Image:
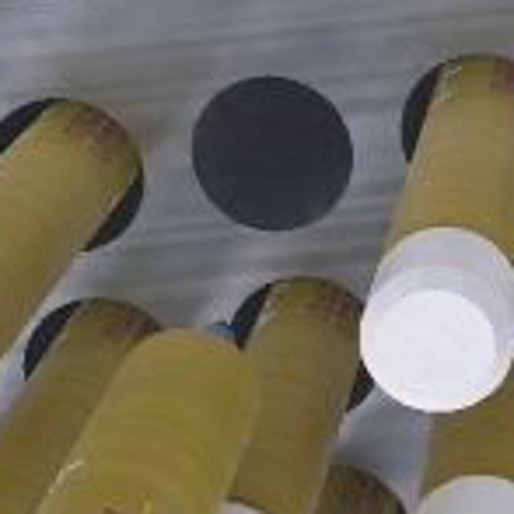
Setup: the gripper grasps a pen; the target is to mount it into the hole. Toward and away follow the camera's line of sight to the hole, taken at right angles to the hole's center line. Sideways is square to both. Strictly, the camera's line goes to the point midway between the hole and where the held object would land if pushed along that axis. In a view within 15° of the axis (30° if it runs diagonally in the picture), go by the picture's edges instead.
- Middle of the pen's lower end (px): (222, 326)
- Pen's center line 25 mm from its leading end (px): (143, 489)
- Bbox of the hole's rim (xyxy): [191, 75, 353, 231]
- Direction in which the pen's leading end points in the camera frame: [-0.03, -0.33, 0.94]
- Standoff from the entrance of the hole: 22.4 mm
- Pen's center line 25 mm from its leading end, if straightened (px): (143, 489)
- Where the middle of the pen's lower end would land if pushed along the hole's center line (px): (273, 222)
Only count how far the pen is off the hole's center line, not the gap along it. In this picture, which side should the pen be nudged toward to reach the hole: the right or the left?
It should be nudged toward the left.
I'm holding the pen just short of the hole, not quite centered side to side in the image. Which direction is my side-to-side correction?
Leftward.
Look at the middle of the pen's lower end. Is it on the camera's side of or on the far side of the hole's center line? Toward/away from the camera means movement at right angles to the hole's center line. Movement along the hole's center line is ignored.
Far side
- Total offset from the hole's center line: 5.0 mm
